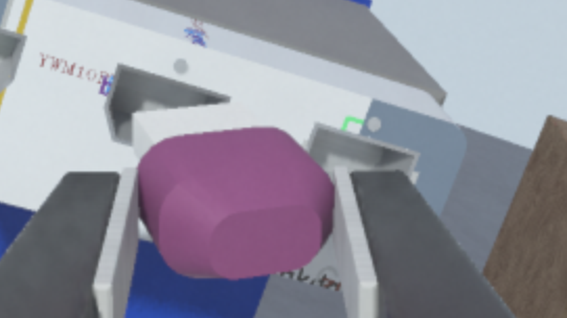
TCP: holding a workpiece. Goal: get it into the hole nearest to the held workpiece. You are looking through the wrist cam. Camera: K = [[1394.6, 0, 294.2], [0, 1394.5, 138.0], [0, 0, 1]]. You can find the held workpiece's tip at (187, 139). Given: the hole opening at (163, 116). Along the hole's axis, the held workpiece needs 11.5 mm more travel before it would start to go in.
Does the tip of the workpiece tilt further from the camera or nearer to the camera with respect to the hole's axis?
nearer
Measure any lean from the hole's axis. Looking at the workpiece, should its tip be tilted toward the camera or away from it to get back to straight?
away
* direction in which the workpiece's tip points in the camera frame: [-0.34, -0.36, 0.87]
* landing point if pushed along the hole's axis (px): (179, 113)
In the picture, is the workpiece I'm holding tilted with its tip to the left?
Yes
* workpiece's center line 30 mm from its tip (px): (261, 236)
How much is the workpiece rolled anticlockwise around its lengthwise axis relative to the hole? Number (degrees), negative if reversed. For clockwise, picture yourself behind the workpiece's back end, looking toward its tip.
19
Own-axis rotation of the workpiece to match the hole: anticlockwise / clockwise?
clockwise
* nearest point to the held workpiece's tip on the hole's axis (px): (169, 142)
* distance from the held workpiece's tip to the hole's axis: 2.4 mm
